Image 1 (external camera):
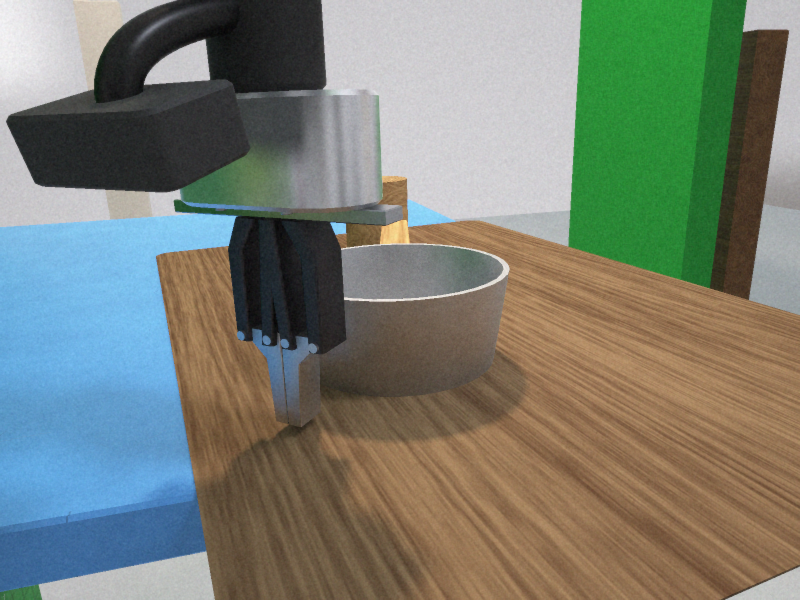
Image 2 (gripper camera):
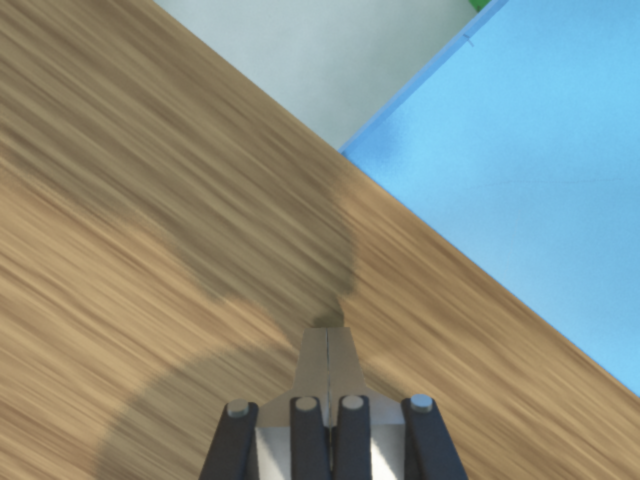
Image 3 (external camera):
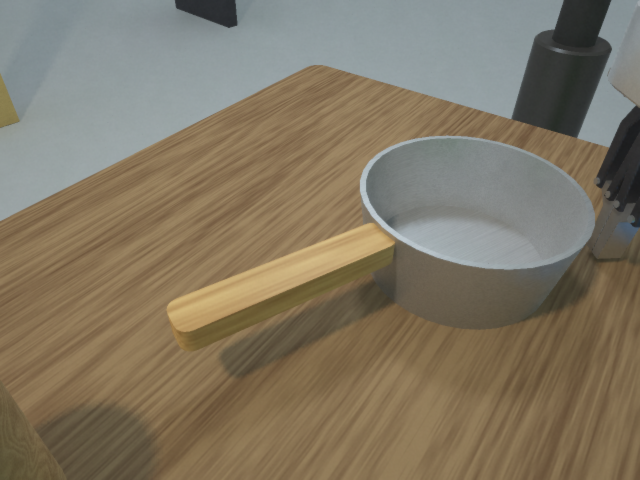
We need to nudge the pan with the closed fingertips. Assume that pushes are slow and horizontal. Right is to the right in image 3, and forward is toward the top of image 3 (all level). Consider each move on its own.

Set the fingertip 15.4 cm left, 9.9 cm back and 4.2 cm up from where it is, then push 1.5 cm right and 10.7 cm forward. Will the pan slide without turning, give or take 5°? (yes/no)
no

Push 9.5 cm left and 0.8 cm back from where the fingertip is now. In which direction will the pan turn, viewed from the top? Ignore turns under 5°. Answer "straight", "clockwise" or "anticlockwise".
straight

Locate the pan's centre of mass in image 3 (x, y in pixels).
[451, 239]

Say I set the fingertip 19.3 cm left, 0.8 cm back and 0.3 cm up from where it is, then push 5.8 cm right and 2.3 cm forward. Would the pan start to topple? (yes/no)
no

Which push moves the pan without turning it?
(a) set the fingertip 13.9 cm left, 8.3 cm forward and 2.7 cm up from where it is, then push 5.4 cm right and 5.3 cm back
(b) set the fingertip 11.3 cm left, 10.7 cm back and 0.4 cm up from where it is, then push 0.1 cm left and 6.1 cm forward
(b)

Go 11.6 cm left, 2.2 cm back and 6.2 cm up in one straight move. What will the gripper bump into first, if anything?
The pan

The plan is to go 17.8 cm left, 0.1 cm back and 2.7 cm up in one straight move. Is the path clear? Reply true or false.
false

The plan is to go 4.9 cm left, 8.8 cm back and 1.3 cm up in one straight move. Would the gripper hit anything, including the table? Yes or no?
Yes
